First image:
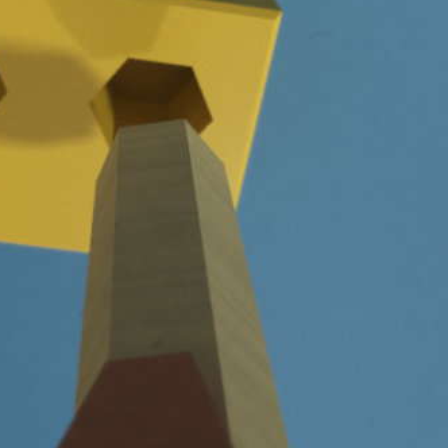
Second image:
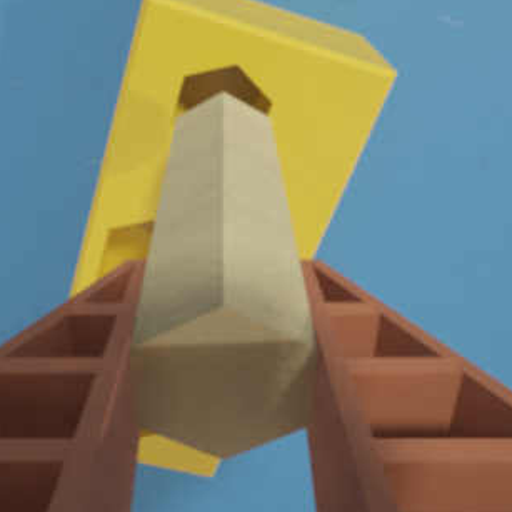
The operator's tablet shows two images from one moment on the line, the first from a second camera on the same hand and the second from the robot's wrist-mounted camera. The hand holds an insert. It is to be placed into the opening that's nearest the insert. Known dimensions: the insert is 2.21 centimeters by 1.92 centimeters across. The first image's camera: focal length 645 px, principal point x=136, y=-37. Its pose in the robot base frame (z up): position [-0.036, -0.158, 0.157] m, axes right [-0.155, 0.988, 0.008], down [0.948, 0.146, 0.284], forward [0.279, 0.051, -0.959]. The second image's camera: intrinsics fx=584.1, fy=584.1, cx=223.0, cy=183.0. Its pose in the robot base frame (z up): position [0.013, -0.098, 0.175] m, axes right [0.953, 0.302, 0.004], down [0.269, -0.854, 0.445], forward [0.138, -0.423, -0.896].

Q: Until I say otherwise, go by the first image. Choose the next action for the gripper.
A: Roll the insert 18° clockwise, as seen from its tail end. Then guide it straight in.
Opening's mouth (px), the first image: x=151, y=111
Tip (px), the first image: x=159, y=172
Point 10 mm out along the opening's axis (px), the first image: x=152, y=138
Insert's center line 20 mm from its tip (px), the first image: x=165, y=257
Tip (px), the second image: x=223, y=142
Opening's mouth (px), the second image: x=220, y=113
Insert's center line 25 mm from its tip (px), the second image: x=223, y=199
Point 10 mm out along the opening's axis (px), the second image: x=220, y=128
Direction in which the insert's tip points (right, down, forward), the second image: [0.00, -0.45, 0.89]
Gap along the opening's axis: 20.2 mm
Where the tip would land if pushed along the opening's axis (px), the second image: x=222, y=110
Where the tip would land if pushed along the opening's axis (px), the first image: x=155, y=113

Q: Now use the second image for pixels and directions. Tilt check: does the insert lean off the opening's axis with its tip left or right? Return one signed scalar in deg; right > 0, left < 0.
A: 0
